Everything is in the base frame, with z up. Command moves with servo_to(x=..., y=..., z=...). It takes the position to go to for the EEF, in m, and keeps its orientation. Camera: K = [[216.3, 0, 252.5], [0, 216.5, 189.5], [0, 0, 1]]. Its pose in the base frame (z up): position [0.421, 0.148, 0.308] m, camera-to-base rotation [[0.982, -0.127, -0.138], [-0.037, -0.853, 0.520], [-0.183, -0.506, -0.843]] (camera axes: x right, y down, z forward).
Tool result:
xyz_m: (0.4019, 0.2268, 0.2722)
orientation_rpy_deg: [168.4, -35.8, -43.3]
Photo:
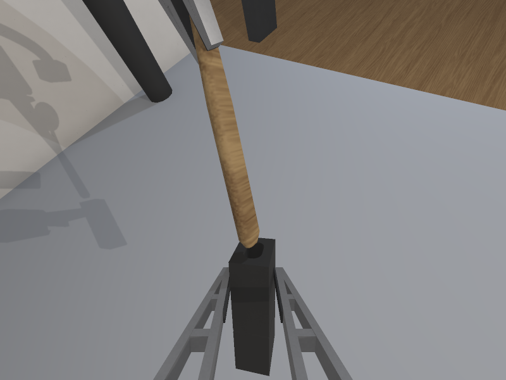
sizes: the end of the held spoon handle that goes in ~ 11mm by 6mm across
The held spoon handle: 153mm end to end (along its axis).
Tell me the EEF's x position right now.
0.4019 m
